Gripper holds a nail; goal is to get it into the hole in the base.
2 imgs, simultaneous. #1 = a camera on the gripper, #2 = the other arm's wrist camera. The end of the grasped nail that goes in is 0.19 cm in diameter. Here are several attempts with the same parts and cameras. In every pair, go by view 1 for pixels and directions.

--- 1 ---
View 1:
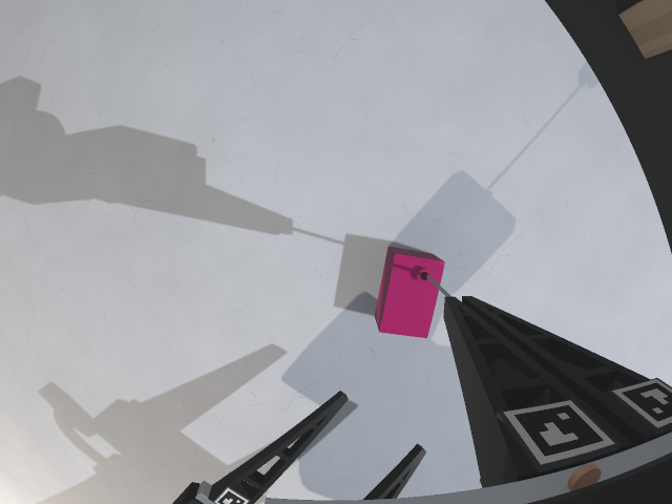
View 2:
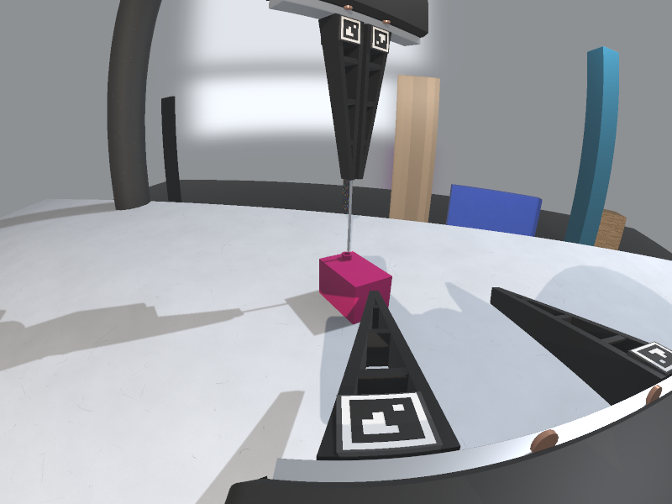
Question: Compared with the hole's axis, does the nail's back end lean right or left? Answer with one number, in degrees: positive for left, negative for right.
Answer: 0
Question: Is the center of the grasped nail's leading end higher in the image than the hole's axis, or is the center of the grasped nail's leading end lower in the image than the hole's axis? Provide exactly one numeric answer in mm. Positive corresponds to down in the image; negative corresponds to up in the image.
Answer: -0.2
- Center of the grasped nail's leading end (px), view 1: [426, 275]
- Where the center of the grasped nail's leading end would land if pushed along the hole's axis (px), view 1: [426, 275]
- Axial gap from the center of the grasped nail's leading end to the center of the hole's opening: 0.2 mm

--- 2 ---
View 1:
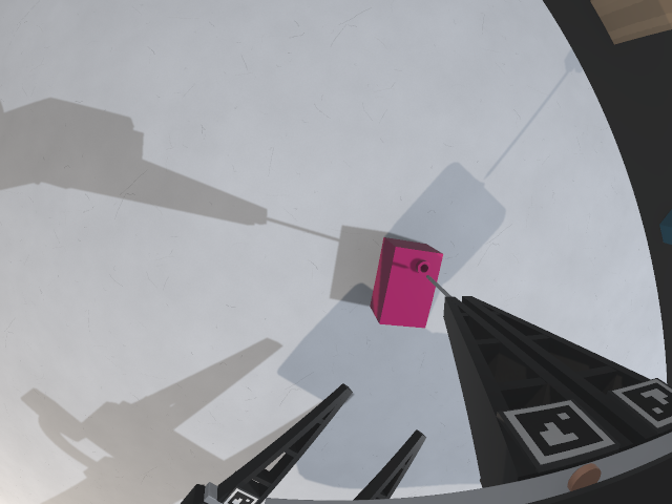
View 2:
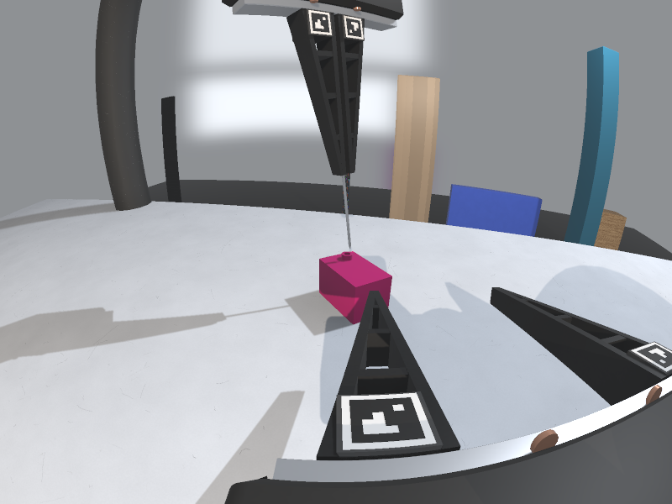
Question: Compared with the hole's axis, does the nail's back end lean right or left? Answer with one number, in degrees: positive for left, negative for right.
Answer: +6
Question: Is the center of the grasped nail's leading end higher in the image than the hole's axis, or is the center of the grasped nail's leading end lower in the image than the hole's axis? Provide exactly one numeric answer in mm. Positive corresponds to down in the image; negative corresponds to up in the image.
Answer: +2.9
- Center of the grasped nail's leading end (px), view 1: [426, 275]
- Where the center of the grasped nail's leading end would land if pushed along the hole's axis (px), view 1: [424, 273]
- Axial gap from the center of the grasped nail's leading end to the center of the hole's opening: 4.5 mm

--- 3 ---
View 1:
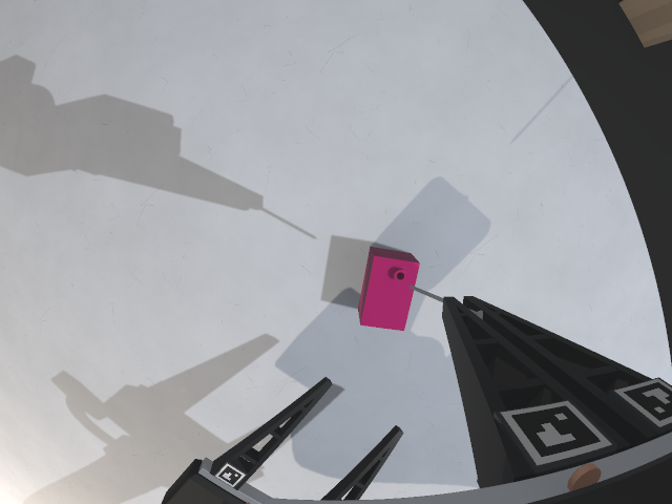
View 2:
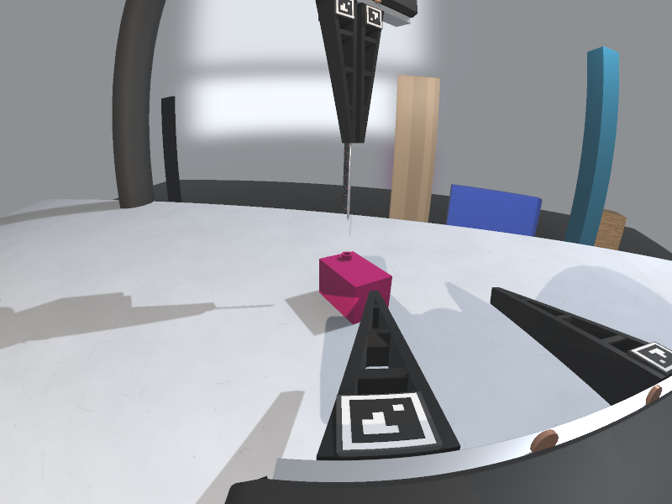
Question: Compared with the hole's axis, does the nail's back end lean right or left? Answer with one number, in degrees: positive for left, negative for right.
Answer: -9
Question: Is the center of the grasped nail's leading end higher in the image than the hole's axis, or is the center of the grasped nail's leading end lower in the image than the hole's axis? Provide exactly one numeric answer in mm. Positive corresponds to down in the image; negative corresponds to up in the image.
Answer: -1.4
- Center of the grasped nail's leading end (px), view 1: [409, 286]
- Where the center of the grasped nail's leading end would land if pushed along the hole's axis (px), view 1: [401, 273]
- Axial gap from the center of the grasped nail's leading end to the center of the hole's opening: 24.5 mm

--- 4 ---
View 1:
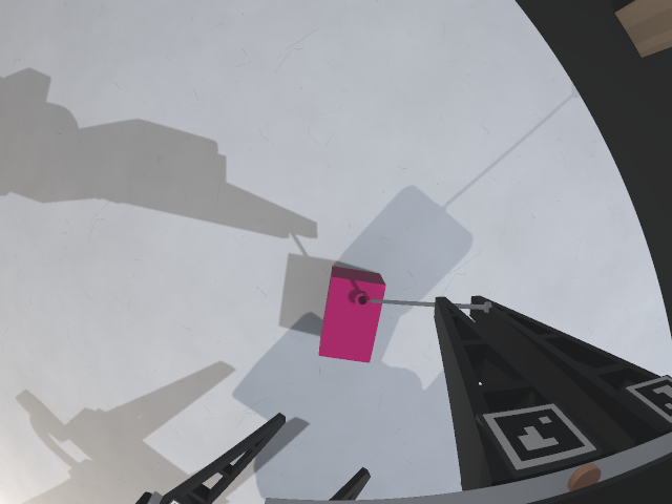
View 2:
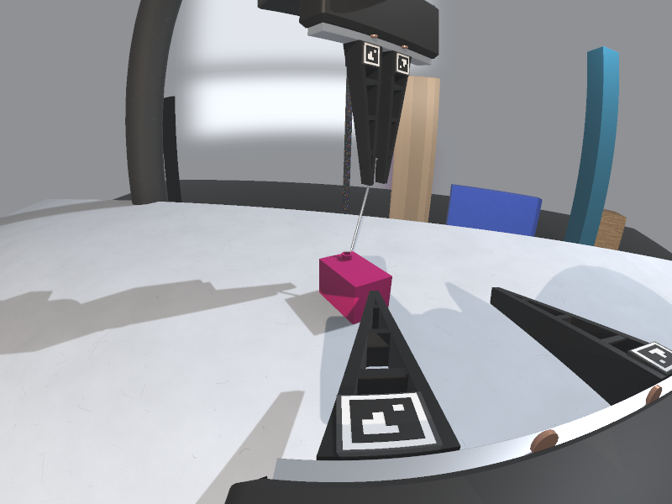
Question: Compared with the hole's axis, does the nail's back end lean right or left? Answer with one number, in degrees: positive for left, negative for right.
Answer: -33
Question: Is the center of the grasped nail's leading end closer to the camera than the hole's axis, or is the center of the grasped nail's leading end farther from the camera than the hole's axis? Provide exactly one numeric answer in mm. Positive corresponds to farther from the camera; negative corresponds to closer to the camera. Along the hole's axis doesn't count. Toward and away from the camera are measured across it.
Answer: +1.0
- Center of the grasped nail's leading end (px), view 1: [369, 300]
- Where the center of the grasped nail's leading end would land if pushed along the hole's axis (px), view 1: [369, 300]
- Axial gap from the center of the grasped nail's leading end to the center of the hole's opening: 0.2 mm

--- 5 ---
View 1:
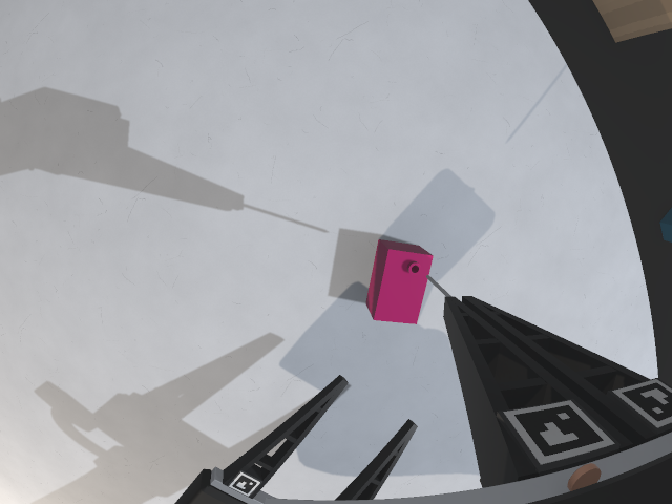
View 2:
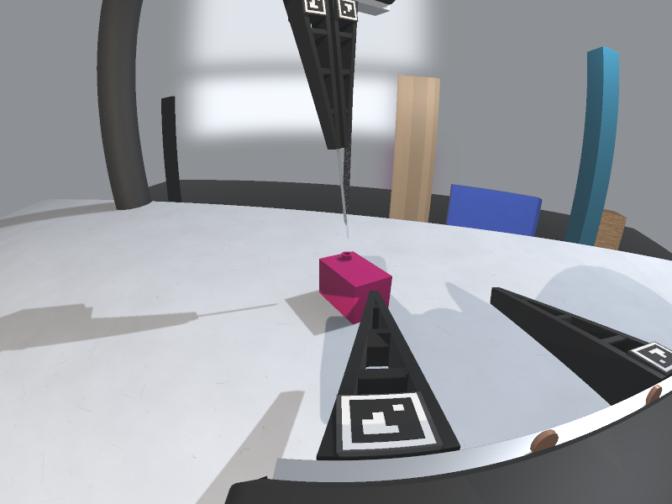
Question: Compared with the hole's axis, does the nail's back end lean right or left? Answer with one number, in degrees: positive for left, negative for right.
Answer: +6
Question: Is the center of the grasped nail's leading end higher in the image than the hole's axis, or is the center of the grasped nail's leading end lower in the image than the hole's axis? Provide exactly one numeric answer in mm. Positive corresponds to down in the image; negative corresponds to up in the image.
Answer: -2.4
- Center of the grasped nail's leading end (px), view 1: [426, 275]
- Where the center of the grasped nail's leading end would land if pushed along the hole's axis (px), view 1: [415, 265]
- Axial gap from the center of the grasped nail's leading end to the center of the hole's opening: 20.7 mm
